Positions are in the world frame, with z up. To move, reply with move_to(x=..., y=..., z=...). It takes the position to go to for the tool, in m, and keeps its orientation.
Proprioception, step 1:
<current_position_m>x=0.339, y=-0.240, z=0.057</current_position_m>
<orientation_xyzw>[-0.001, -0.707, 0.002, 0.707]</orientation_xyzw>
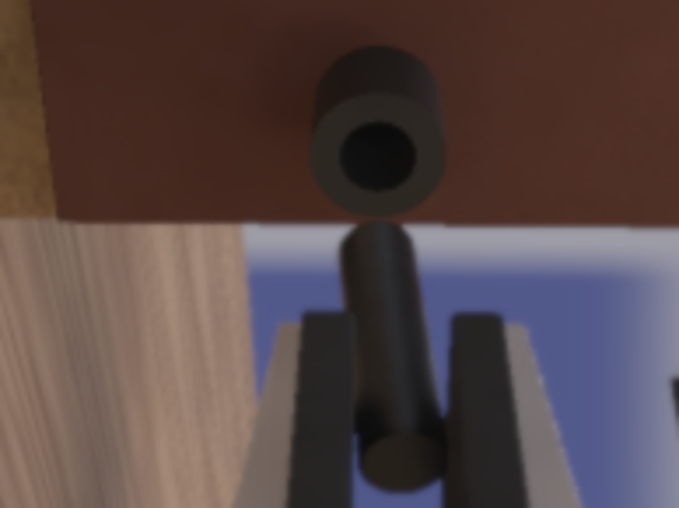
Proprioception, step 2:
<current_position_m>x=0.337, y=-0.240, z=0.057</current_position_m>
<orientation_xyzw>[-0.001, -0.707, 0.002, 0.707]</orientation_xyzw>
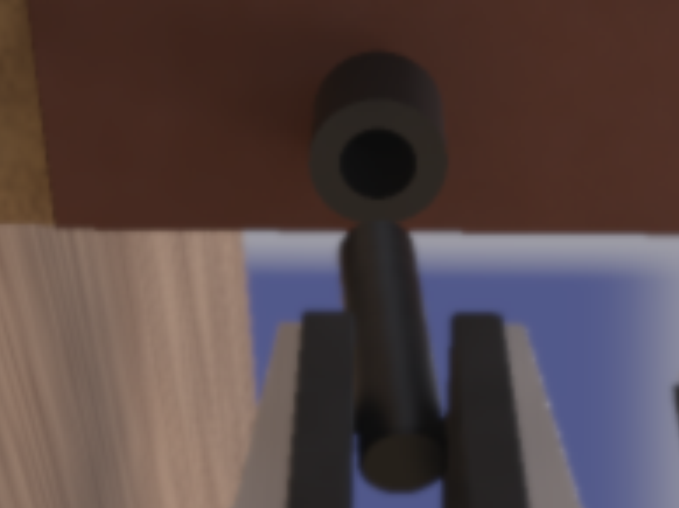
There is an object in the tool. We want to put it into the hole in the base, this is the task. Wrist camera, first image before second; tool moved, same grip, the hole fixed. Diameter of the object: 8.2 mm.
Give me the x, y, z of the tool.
x=0.337, y=-0.240, z=0.057
